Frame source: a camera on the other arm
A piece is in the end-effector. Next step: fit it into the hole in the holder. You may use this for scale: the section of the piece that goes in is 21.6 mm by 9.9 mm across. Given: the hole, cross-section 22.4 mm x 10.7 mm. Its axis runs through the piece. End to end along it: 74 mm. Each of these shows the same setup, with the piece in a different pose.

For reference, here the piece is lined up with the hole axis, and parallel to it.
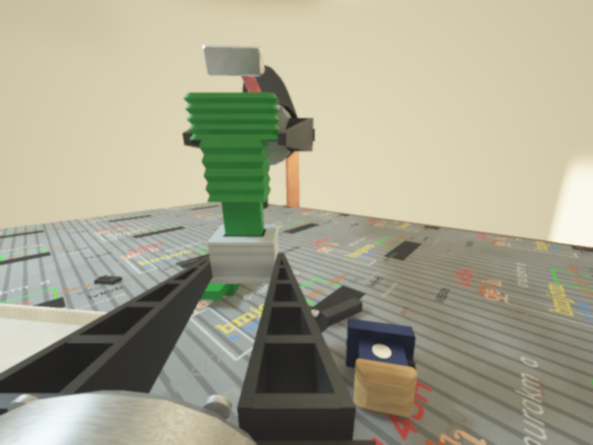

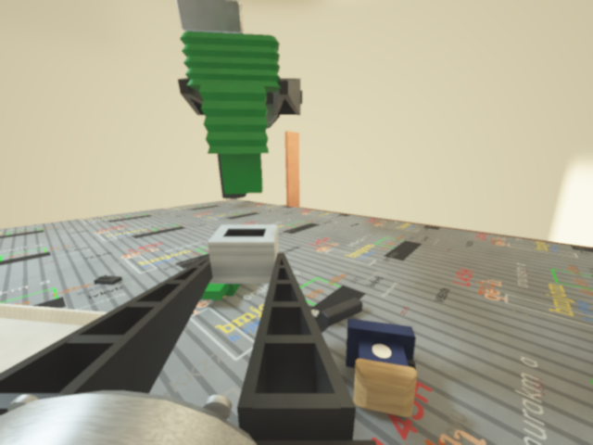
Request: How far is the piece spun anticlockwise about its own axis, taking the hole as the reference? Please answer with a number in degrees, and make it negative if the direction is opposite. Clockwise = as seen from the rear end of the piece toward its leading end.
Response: +7

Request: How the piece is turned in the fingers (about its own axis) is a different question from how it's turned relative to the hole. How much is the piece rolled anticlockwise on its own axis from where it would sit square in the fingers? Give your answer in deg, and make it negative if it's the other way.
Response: 0

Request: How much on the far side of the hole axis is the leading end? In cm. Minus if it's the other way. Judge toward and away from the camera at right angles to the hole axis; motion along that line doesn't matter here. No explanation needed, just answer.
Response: +0.6

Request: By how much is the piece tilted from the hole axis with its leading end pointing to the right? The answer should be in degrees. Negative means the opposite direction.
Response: 0

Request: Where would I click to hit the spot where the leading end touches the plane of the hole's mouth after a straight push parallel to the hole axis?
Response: (247, 228)

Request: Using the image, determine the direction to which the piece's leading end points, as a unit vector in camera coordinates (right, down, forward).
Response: [0.00, 0.93, 0.38]

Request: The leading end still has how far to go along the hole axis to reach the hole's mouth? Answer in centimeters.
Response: 2.4 cm

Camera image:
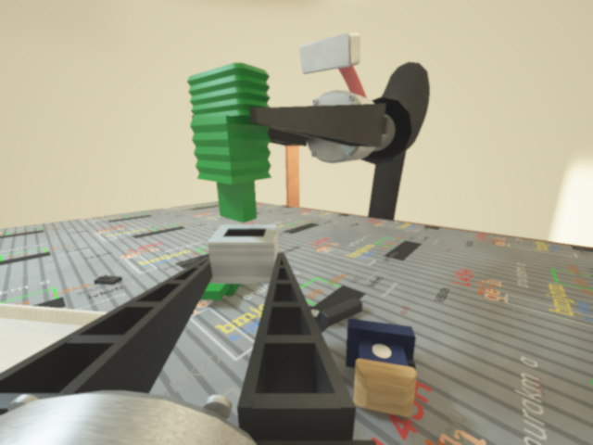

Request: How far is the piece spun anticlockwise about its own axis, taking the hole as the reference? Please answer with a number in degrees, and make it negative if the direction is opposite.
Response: -37

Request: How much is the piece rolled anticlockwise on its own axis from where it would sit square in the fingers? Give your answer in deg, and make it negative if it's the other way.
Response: 0

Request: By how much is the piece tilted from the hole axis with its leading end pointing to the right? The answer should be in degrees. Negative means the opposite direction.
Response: -1

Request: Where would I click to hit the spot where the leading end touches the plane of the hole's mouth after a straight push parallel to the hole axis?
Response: (239, 232)

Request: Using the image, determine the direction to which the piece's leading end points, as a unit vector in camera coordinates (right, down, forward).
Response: [0.00, 0.95, 0.32]

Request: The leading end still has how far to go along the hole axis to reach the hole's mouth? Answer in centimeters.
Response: 1.0 cm

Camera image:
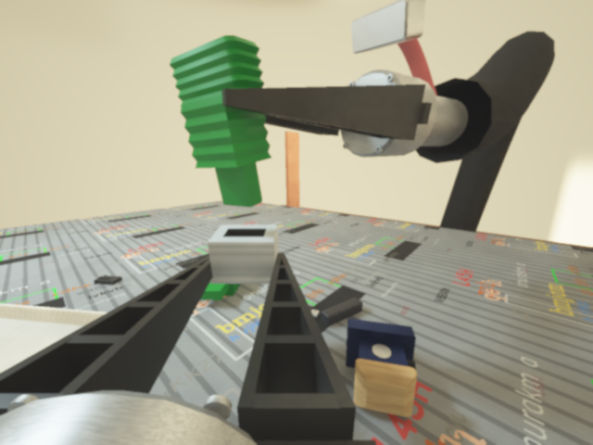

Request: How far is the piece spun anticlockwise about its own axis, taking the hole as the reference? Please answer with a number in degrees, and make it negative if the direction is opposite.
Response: -30

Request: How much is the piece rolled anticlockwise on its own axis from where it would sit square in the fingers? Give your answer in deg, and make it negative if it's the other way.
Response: +27

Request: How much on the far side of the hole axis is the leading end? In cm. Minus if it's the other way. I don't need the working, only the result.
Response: 0.0

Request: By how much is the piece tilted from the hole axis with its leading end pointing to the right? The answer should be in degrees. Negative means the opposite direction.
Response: +6

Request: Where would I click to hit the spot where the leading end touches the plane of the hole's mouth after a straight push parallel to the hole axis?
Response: (245, 232)

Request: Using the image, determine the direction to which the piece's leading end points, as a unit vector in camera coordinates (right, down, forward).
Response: [0.11, 0.92, 0.37]

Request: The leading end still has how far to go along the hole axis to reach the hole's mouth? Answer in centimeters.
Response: 1.8 cm

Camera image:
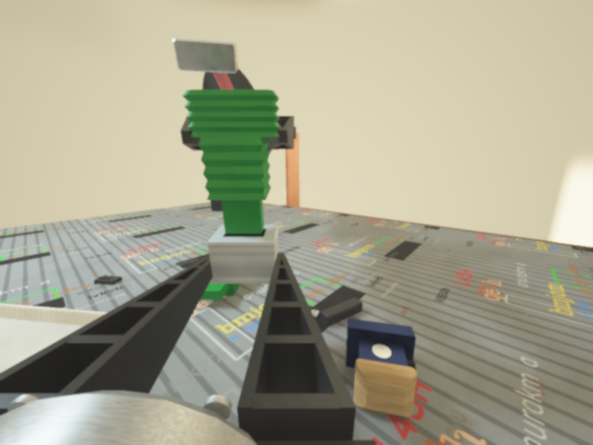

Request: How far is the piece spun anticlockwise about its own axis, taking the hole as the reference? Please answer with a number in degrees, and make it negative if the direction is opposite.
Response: 0

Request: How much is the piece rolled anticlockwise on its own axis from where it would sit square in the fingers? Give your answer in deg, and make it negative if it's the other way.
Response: -10

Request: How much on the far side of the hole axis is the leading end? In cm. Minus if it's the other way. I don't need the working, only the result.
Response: 0.0

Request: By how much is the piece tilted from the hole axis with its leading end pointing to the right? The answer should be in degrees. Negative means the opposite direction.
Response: 0

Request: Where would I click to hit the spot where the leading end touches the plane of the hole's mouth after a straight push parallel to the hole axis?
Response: (245, 232)

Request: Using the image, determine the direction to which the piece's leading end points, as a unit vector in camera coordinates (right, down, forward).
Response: [0.00, 0.93, 0.37]

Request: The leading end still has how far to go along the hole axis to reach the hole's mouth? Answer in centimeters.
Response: 0.1 cm

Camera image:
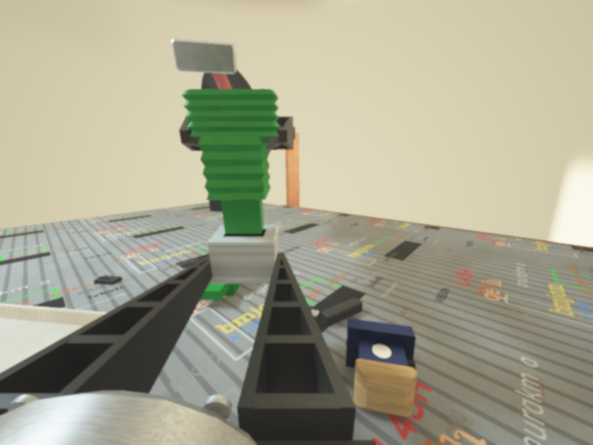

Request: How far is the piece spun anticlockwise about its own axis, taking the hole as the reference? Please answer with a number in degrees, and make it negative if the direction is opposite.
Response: 0

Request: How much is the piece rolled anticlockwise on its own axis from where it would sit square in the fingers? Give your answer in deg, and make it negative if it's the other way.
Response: -10

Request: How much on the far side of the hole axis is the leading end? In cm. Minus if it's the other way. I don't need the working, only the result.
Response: 0.0

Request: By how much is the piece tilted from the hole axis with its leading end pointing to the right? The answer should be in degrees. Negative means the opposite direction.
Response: 0

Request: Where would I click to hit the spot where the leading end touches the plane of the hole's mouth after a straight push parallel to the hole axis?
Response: (245, 232)

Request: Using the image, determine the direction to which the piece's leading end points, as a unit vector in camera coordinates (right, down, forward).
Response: [0.01, 0.93, 0.37]

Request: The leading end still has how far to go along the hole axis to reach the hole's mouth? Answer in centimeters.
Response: 0.1 cm

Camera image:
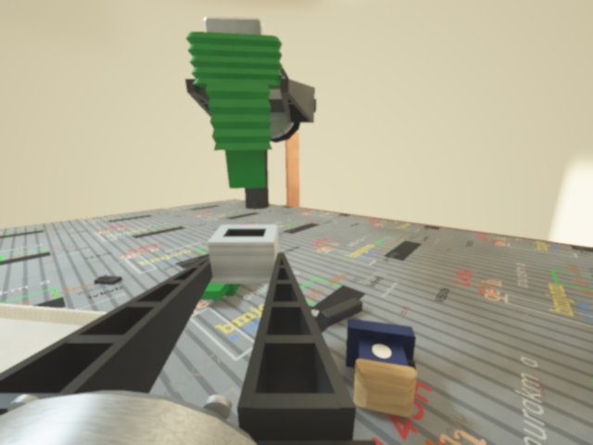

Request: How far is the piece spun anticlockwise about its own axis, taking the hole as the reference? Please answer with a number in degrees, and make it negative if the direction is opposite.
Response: +9

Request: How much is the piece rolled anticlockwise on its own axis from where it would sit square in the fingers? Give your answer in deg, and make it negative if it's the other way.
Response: +9

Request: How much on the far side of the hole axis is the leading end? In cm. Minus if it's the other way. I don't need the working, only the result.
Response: +1.2

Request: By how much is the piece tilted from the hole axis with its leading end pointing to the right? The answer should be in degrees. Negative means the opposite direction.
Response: 0

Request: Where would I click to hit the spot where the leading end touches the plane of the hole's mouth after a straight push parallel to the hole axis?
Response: (250, 224)

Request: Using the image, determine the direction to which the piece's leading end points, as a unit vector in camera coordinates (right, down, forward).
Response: [0.00, 0.91, 0.40]

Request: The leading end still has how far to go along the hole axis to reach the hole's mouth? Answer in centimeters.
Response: 2.6 cm

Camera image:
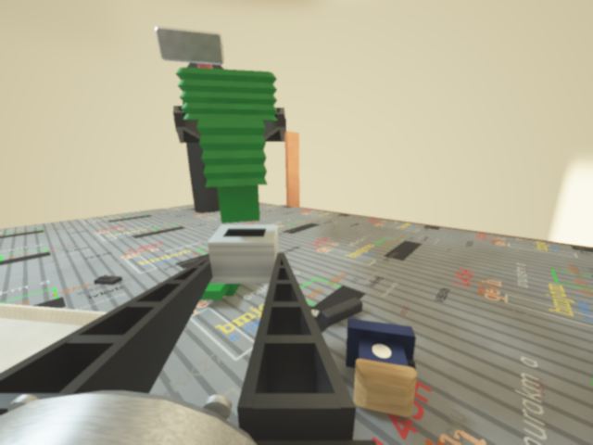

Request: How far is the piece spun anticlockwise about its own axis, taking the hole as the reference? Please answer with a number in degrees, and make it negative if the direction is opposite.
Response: +12

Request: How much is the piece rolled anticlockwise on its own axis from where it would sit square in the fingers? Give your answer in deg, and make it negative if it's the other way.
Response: -2

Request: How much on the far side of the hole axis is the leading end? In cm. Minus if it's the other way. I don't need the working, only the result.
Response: -0.1

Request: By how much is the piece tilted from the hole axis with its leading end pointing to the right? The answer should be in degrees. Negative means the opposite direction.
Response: 0

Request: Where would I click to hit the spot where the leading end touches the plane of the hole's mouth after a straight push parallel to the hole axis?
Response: (242, 233)

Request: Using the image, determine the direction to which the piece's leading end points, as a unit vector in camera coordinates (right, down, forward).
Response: [-0.01, 0.93, 0.37]

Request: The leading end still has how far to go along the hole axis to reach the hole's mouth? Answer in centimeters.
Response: 0.9 cm
